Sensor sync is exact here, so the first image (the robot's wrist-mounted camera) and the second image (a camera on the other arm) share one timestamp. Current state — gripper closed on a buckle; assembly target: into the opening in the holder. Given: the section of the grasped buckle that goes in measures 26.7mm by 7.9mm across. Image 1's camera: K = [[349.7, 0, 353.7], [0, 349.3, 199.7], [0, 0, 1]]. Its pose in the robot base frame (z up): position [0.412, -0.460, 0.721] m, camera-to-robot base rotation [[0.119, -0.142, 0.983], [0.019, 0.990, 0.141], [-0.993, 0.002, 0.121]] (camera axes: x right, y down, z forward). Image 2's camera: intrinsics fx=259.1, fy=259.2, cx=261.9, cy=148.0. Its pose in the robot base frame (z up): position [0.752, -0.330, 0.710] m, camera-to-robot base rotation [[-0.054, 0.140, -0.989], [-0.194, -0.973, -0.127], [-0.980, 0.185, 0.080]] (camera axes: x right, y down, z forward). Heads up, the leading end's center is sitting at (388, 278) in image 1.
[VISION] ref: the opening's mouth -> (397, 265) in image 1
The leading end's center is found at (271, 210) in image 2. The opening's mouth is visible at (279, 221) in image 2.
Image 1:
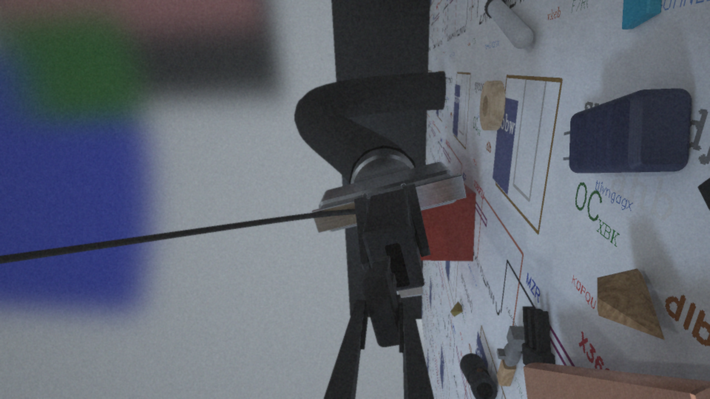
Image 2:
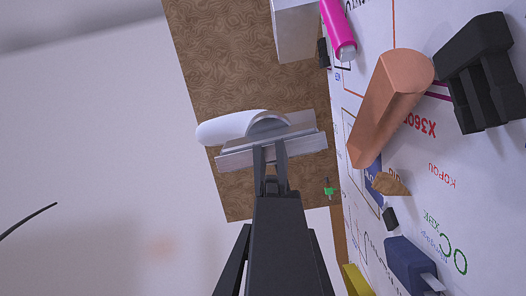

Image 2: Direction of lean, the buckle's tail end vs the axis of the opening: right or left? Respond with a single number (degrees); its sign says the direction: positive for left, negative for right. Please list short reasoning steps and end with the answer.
Leading end at (271, 210)
30 mm back along its center line: (270, 196)
If it were straight, that would be at (271, 189)
The difference has a component of 0.8 px left
At about 1.28 px/mm, that's 0.8 / 1.28 = 0.6 mm
Its tail end leans asin(0.6 / 30) = 1° that way, so its leading end points right
Answer: 1
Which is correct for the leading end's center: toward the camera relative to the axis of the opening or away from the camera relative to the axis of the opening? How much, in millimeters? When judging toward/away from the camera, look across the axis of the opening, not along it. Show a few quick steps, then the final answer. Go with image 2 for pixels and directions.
Leading end at (271, 210), opening at (279, 221)
Gap along the axis ≈ 15.8 mm
Pushed straight in, it lands at (271, 224)
Its miss has a component of 2.5 px away from the camera
Scale that way ≈ 1.42 px/mm
Offset = 2.5 / 1.42 = 1.8 mm
Answer: 1.8 mm away
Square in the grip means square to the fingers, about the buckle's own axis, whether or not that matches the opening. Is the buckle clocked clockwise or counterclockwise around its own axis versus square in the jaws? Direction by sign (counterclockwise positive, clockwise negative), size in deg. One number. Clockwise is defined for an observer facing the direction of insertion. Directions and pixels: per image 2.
17
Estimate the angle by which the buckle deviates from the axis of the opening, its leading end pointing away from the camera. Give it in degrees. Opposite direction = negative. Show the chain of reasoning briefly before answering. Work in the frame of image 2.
Leading end at (271, 210)
30 mm back along its center line: (270, 196)
If it were straight, that would be at (271, 189)
The difference has a component of 6.2 px away from the camera
At about 1.16 px/mm, that's 6.2 / 1.16 = 5.3 mm
Its tail end leans asin(5.3 / 30) = 10° that way, so its leading end points toward the camera
Answer: -10
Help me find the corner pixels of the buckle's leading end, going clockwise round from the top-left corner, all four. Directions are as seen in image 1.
(374, 258), (389, 255), (401, 298), (386, 301)
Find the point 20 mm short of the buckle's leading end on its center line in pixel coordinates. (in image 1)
(385, 294)
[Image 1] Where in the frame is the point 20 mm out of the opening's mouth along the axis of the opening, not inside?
(398, 285)
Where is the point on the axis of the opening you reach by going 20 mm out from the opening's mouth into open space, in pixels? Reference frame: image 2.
(278, 204)
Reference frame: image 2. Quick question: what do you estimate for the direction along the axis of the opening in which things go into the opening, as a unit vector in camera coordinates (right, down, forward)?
[-0.03, 0.31, -0.95]
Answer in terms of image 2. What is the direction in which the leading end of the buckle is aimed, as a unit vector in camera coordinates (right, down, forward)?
[-0.01, 0.13, -0.99]
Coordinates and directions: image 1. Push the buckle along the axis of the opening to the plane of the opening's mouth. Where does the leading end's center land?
(388, 264)
